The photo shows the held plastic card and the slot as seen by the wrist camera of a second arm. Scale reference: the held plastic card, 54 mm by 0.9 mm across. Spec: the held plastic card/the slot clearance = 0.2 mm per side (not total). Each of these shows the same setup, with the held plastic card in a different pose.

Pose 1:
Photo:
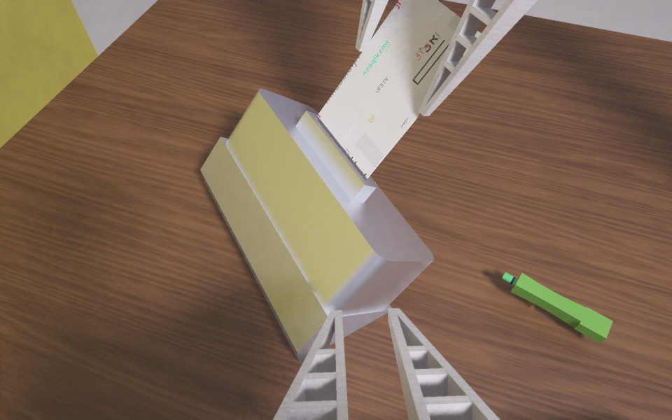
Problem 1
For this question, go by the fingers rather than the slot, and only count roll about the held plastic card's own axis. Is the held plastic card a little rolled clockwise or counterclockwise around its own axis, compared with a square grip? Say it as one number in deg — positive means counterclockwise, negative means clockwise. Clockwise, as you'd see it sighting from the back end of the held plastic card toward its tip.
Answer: 0
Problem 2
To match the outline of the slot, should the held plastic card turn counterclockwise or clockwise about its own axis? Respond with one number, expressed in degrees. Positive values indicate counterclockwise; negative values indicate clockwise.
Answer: 0
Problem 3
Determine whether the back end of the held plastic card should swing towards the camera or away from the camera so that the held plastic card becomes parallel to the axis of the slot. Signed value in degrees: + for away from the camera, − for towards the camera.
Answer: 0
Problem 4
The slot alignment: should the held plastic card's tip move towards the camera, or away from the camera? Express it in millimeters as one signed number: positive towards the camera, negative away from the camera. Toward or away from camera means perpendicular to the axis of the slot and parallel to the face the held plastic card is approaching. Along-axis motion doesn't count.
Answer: 0.0
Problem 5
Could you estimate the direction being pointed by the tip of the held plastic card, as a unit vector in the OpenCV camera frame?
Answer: [-0.58, 0.71, 0.41]
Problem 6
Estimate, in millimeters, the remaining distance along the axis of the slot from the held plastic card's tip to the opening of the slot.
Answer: 1.3 mm

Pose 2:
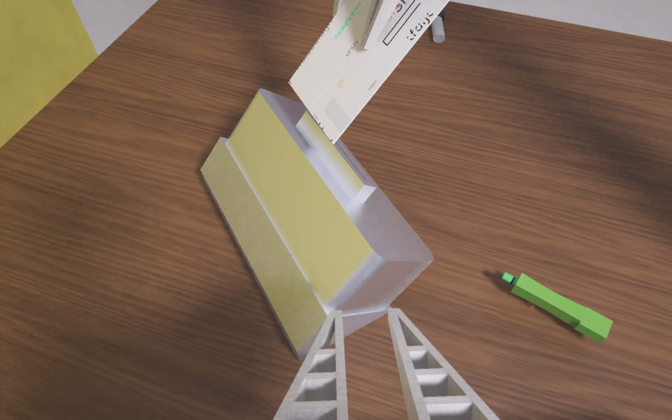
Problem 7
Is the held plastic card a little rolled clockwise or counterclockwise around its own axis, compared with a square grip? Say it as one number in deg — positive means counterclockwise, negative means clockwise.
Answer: 8
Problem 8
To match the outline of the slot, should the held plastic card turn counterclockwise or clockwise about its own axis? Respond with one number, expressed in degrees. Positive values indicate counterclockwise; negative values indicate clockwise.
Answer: 2
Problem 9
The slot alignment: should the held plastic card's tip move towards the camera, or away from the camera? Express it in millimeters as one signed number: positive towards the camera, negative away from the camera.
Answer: -5.2
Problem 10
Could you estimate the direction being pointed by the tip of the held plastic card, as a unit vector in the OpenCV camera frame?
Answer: [-0.60, 0.69, 0.40]
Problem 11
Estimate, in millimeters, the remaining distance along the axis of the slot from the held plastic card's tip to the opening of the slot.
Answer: 7.4 mm

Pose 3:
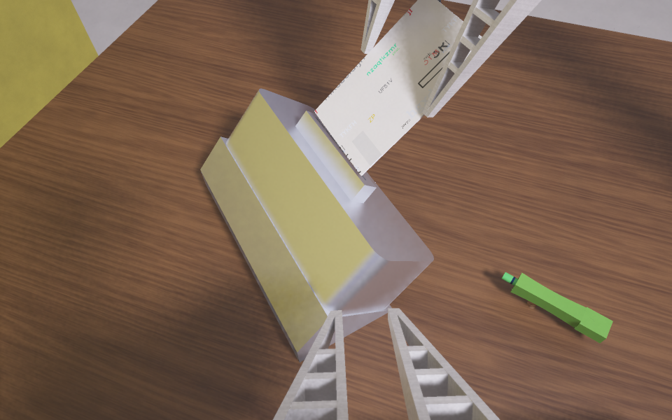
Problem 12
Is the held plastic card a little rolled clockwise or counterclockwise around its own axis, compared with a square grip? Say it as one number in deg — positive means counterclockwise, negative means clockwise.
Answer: 0
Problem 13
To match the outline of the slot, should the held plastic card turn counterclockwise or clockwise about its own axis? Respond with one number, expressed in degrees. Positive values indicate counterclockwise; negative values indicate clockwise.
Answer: 2
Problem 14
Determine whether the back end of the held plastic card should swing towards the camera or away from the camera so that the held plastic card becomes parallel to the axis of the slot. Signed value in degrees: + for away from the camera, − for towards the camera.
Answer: -6
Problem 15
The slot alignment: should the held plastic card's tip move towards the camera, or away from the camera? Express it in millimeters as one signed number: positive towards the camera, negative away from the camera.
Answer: -3.8
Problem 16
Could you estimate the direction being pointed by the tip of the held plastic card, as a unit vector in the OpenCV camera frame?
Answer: [-0.69, 0.66, 0.30]
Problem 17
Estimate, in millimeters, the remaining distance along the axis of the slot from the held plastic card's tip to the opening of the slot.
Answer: 2.4 mm

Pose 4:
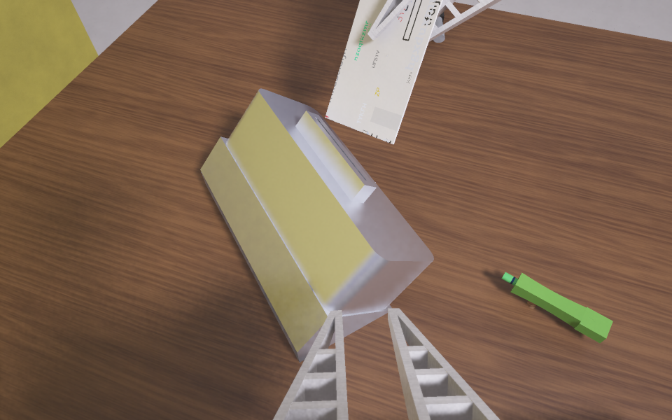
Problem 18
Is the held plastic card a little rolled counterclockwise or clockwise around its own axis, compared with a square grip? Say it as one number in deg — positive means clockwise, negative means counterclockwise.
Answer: 30
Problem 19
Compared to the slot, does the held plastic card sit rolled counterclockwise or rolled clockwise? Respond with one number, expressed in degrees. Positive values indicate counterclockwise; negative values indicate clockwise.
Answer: 0
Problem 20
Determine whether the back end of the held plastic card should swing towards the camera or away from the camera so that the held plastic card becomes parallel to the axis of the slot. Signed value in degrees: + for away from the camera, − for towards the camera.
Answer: -11
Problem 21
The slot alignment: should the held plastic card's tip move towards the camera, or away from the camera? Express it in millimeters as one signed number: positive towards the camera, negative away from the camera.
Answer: 7.5
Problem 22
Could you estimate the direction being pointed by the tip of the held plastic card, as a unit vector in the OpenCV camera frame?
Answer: [-0.29, 0.92, 0.25]
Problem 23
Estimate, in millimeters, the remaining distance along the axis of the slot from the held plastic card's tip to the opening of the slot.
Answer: 11.5 mm

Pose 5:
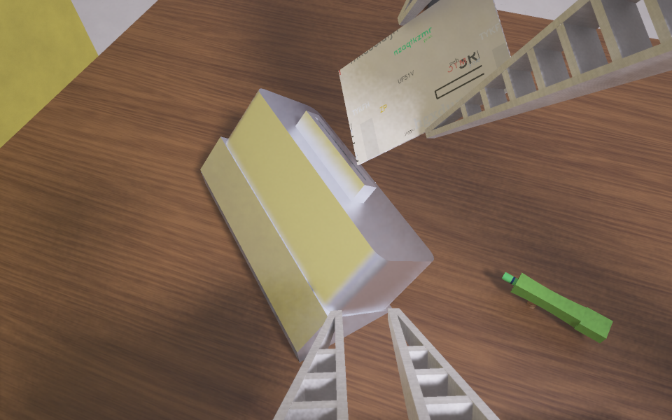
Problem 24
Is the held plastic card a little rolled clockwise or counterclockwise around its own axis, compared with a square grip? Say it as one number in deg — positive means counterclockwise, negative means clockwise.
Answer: 0
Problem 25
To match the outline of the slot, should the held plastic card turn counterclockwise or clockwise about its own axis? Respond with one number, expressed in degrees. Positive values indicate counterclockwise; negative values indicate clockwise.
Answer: 0
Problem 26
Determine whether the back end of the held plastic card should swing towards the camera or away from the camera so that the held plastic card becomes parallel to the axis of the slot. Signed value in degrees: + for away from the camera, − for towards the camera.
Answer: 22
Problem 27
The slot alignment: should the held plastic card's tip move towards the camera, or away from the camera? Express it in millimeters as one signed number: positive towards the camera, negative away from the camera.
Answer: -6.4
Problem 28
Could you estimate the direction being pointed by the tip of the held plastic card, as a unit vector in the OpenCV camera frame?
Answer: [-0.70, 0.29, 0.65]
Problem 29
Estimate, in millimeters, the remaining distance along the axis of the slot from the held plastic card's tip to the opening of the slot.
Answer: 17.9 mm

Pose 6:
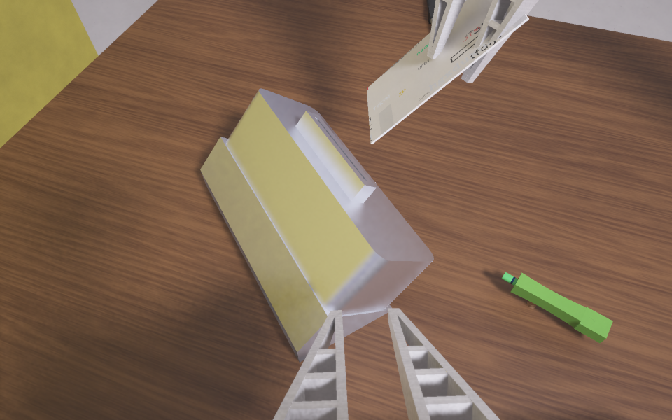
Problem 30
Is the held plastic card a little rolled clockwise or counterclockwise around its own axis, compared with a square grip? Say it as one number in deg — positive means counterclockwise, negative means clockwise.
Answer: -29
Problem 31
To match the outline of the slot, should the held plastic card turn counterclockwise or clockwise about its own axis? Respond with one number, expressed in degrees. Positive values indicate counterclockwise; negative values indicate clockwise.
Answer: 29
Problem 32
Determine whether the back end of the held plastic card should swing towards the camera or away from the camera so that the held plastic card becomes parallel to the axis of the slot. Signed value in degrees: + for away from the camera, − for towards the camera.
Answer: 7
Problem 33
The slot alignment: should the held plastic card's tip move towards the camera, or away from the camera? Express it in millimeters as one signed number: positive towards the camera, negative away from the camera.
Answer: 2.5
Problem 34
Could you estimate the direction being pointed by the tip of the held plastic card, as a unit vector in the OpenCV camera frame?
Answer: [-0.70, 0.51, 0.50]
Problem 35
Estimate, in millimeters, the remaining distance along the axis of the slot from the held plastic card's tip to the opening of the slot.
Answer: 23.6 mm

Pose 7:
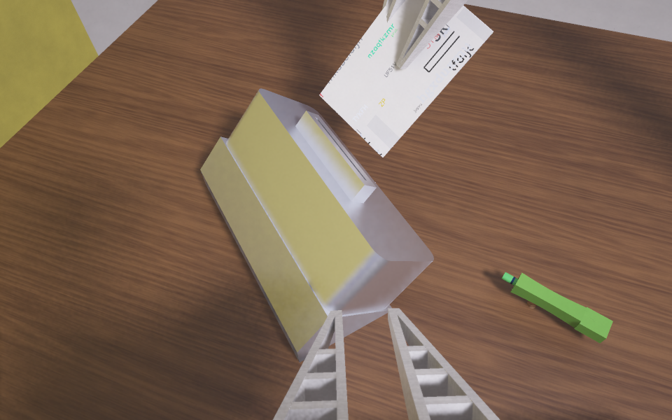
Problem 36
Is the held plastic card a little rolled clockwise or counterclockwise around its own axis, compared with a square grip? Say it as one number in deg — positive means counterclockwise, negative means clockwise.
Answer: 22
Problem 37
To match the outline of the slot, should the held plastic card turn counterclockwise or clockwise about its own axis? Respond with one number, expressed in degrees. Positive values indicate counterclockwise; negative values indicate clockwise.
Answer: -22
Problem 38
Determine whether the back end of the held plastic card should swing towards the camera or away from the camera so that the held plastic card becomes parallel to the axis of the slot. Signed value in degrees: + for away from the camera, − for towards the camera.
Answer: 1
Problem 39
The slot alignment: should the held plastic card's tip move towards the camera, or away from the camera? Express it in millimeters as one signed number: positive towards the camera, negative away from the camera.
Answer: 21.0
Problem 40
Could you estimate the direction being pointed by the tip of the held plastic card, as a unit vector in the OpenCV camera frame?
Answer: [-0.60, 0.68, 0.42]
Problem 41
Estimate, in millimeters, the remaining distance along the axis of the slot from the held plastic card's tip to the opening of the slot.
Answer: 7.5 mm

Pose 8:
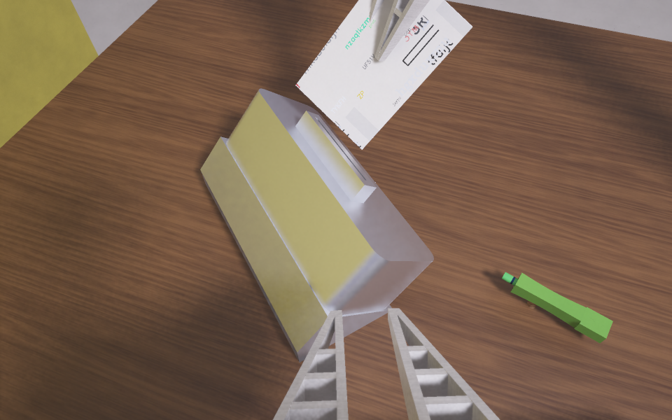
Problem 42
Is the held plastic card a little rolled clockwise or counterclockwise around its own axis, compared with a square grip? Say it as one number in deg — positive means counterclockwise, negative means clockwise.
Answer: 30
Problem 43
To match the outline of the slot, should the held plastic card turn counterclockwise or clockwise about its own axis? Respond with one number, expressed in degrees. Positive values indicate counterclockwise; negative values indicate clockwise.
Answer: -30
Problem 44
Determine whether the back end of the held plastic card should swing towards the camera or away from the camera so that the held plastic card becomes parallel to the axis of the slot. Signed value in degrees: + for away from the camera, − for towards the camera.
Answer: 3
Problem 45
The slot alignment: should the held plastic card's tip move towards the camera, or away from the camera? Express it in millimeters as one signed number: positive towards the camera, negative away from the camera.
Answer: 18.7
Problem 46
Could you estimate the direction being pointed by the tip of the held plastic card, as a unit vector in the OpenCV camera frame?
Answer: [-0.61, 0.65, 0.45]
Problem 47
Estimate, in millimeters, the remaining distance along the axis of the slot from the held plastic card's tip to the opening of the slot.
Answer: 4.3 mm
